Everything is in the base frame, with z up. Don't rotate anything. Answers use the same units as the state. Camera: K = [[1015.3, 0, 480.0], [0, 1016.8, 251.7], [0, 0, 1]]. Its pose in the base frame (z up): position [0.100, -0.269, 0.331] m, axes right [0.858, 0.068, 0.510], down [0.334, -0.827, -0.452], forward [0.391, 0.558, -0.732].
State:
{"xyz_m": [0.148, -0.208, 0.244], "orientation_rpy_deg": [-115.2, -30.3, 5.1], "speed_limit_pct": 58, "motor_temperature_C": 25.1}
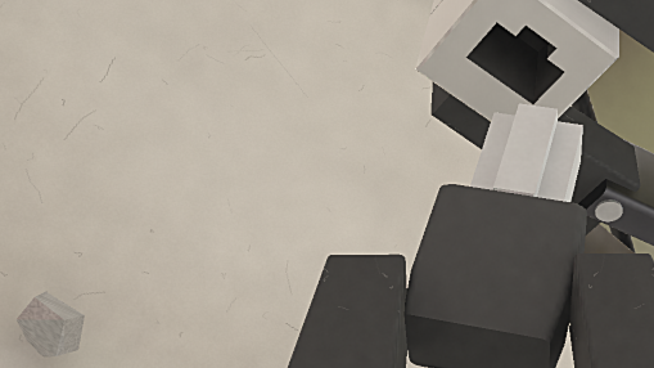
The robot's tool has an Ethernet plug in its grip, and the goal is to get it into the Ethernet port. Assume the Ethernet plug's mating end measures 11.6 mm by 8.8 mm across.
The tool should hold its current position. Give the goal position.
[0.148, -0.208, 0.244]
